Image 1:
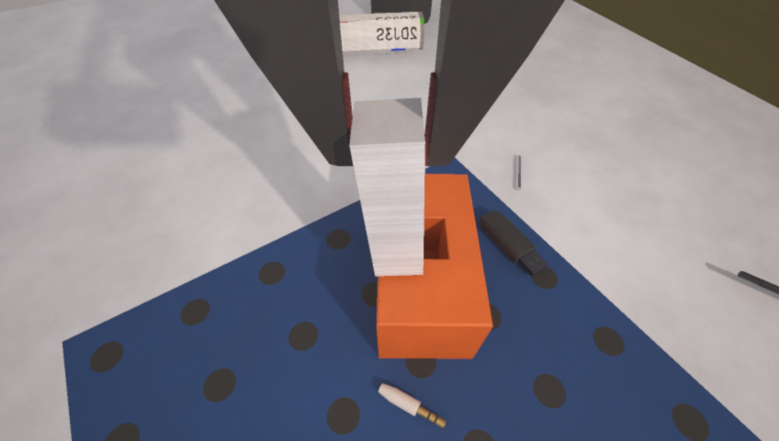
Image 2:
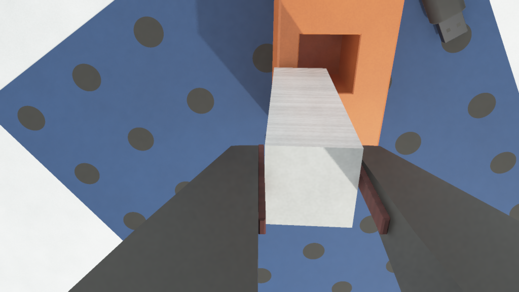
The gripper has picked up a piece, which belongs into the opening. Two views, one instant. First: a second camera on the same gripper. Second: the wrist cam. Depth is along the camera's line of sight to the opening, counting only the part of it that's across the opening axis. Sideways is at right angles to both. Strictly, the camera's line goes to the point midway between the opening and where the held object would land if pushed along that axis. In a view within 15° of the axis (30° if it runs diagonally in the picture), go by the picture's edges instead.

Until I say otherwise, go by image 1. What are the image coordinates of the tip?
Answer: [398, 255]
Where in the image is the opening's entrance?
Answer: [421, 237]
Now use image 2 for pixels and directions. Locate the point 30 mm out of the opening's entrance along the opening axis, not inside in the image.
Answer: [342, 85]
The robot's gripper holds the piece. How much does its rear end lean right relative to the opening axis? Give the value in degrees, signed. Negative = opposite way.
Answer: -3
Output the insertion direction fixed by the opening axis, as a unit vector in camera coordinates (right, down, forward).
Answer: [0.00, -0.45, 0.89]
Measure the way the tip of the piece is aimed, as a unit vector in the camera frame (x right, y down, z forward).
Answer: [0.07, -0.43, 0.90]
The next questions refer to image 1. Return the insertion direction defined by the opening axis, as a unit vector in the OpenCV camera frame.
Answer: [0.00, 0.60, 0.80]
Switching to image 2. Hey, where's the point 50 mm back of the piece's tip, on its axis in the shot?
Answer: [304, 142]
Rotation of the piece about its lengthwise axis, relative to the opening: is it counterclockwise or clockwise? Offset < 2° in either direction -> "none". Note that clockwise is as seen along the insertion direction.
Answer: none
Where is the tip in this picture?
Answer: [298, 93]
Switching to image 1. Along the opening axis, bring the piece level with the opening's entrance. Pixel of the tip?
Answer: [398, 257]
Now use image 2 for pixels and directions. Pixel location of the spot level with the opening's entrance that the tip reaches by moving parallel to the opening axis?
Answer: [298, 91]
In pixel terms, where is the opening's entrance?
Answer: [327, 64]
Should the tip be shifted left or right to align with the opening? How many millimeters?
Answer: Right, 15.7 mm
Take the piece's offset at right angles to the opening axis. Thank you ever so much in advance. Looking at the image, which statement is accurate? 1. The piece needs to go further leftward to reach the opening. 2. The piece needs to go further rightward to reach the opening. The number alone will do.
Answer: 2
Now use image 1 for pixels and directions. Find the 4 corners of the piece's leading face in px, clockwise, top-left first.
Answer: [376, 237], [420, 235], [423, 274], [375, 276]
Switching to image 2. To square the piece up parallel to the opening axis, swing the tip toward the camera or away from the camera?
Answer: Toward
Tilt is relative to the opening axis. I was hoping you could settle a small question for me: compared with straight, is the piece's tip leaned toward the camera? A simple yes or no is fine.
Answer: No
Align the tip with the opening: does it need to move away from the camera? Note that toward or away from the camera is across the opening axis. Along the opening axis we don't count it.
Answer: No
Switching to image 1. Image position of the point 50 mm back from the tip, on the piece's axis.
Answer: [392, 179]
